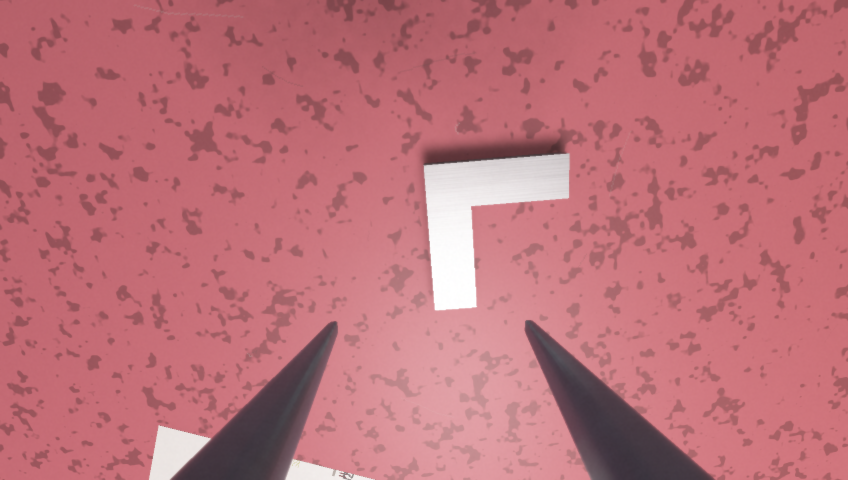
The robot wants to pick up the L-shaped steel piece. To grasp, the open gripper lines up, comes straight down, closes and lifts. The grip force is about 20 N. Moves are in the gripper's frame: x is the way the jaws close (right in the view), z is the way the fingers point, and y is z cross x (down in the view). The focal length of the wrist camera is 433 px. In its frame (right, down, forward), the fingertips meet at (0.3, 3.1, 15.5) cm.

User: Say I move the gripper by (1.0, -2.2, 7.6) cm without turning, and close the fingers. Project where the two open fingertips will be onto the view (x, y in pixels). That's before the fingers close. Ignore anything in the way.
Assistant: (381, 218) and (512, 217)

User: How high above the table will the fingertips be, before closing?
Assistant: 1.8 cm

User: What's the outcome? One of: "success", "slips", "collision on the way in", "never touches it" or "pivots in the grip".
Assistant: never touches it

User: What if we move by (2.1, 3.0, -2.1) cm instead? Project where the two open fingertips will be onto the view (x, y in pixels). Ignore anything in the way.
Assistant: (395, 440) and (598, 438)

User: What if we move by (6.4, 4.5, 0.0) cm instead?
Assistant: (511, 431) and (684, 430)

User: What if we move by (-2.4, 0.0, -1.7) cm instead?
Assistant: (251, 353) and (461, 351)

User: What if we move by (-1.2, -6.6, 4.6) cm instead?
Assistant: (319, 131) and (480, 130)

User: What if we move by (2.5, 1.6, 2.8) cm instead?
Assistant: (411, 330) and (566, 329)

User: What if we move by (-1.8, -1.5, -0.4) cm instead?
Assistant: (281, 291) and (478, 290)

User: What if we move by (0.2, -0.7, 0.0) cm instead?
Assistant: (343, 309) and (532, 307)

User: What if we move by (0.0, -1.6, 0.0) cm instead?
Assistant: (335, 284) and (527, 283)
